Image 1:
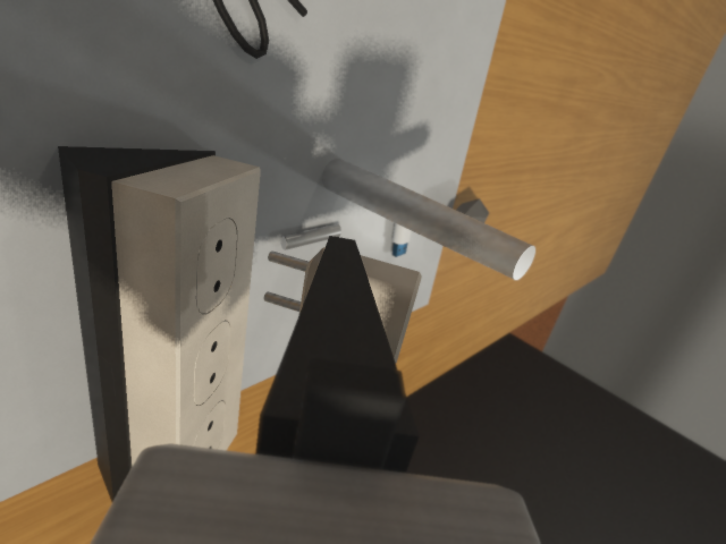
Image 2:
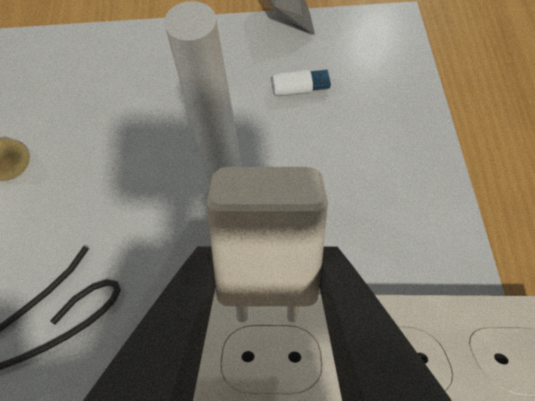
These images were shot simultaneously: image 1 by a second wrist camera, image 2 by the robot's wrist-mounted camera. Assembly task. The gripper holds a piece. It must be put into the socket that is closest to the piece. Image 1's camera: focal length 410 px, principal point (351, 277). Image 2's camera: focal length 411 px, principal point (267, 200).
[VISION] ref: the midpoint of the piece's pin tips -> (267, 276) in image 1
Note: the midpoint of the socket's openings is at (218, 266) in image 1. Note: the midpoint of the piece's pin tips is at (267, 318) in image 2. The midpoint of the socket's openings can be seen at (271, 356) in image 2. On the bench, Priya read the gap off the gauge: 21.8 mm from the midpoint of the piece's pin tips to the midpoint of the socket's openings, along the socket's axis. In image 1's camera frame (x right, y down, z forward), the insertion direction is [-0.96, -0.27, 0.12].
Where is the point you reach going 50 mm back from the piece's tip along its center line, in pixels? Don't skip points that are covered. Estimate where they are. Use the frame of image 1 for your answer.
(384, 311)
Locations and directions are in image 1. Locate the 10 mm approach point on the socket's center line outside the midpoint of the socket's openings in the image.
(240, 272)
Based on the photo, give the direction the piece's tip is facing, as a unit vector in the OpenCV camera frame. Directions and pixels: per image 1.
[-0.95, -0.28, 0.16]
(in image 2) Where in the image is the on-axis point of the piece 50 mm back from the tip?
(267, 212)
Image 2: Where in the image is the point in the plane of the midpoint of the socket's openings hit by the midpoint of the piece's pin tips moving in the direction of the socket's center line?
(267, 355)
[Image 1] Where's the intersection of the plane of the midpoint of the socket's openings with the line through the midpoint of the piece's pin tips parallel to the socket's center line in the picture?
(218, 262)
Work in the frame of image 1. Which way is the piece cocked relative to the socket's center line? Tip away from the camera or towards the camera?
Away
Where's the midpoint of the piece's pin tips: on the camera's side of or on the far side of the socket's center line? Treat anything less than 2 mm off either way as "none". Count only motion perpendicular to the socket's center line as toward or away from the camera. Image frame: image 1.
none
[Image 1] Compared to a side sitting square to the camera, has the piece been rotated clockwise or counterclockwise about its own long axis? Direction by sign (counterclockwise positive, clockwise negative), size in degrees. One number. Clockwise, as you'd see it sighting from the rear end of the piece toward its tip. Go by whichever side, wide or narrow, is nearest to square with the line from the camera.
30
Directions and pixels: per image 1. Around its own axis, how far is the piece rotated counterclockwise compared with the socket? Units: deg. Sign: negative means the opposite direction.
0
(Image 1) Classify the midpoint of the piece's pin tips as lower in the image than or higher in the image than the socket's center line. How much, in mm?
Higher, 1.7 mm
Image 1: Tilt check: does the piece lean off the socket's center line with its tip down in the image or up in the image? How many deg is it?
Up, 1°
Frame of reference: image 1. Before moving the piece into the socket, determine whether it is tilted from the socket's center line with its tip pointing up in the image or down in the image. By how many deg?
Up, 1°
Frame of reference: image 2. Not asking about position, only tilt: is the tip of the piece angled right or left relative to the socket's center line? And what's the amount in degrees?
0°
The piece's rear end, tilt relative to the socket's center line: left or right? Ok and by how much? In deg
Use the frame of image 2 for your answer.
0°
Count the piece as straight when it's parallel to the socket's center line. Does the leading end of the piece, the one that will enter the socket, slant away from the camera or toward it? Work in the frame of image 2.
away
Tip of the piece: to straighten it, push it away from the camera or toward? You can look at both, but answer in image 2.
Toward
